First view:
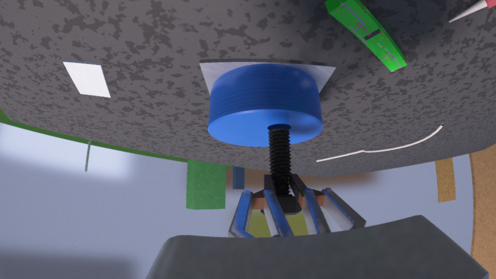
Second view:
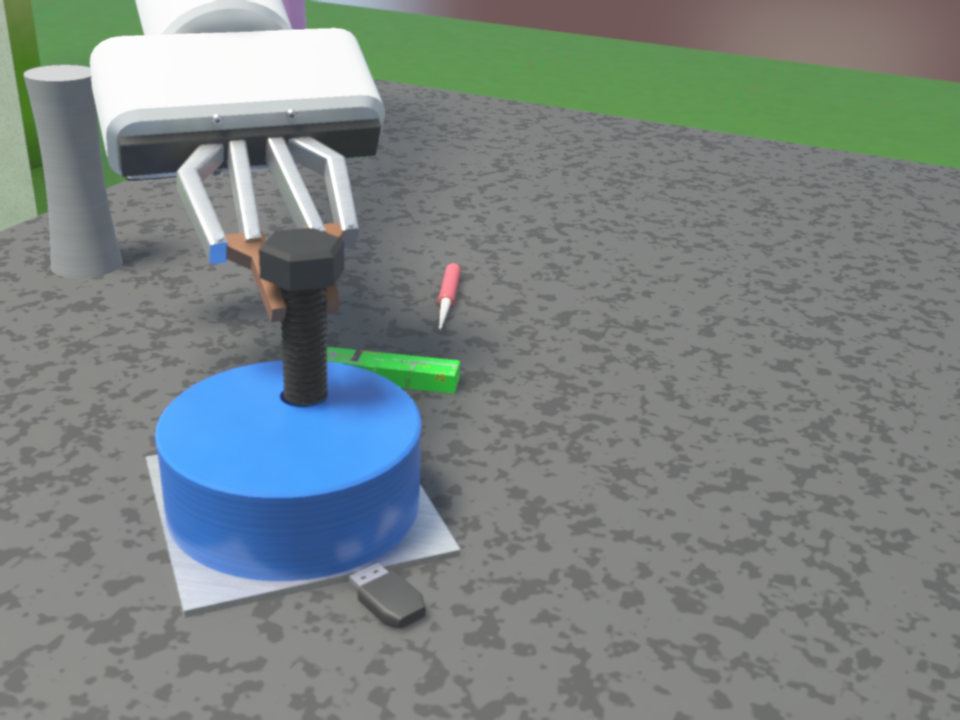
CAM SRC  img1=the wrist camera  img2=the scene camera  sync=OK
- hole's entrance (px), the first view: (279, 127)
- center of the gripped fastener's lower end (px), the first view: (278, 131)
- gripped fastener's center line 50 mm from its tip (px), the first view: (281, 186)
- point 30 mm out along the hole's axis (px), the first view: (280, 161)
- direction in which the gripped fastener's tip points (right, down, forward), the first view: [-0.01, -0.97, 0.26]
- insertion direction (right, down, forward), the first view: [0.00, -0.96, 0.27]
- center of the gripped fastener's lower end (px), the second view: (305, 395)
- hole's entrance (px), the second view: (303, 395)
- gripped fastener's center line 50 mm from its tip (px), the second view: (303, 292)
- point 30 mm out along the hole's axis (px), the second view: (301, 335)
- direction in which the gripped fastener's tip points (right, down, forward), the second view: [-0.05, 0.88, 0.47]
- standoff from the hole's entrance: 1.9 mm
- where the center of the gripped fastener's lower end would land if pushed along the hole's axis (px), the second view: (306, 399)
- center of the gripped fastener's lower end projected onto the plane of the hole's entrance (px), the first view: (278, 129)
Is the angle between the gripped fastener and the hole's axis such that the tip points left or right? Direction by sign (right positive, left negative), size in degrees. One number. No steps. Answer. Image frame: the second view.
-1
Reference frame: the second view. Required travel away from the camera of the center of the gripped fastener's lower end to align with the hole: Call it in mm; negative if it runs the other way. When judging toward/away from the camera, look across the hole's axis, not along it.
3.5
